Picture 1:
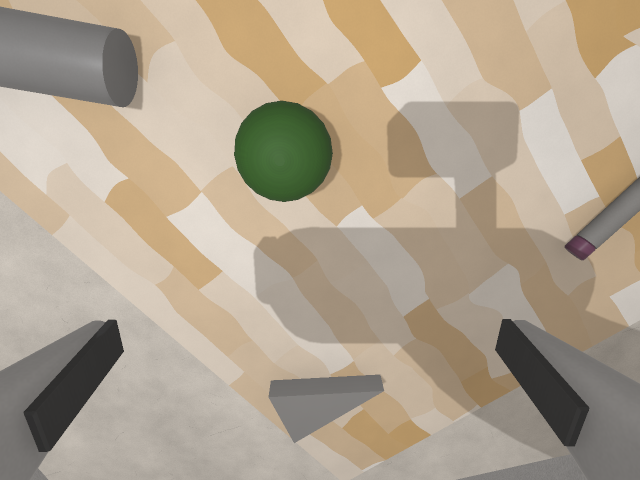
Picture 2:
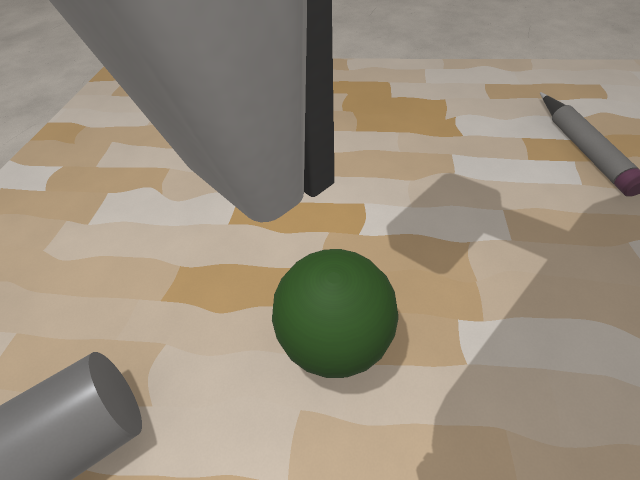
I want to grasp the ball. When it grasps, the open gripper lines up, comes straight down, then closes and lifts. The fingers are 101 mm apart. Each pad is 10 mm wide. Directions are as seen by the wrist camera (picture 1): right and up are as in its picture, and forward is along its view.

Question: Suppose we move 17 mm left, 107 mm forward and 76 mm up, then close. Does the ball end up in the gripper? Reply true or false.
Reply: true

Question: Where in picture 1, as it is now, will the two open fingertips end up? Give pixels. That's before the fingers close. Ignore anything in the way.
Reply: [196, 150] and [375, 152]

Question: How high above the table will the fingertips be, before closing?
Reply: 17 mm

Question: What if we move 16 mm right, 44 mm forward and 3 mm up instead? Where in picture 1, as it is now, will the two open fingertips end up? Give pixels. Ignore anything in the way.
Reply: [224, 297] and [481, 296]

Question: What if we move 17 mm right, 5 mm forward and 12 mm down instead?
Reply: [191, 374] and [547, 372]
